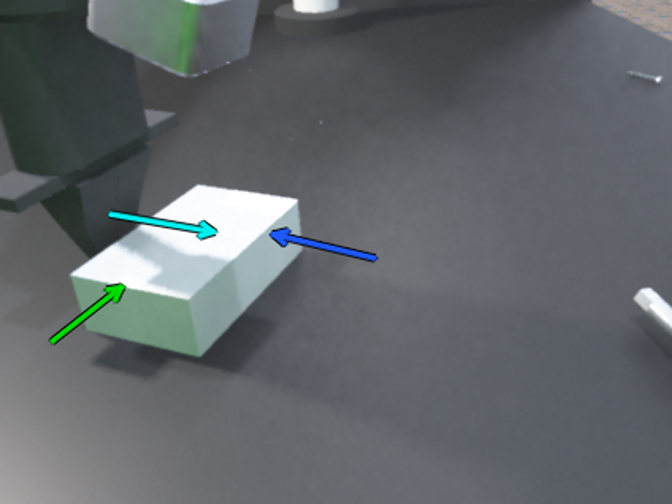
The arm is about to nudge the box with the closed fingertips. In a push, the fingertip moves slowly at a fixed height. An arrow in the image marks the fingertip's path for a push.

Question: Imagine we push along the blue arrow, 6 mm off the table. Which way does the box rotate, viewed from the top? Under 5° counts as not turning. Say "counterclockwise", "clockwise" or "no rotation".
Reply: counterclockwise
